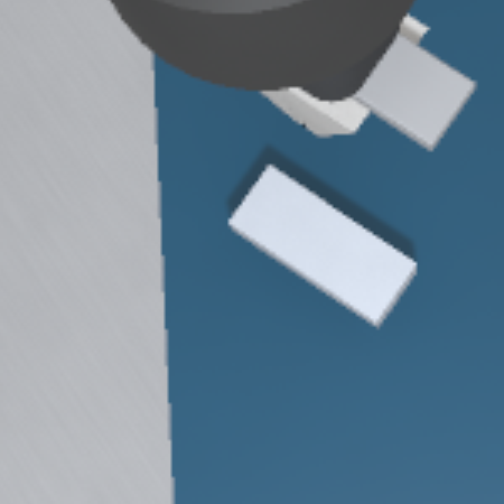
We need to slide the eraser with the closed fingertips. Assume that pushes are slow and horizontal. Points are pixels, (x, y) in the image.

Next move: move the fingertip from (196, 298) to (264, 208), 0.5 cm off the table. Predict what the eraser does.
It slides, and turns clockwise by about 25° (seen from above).
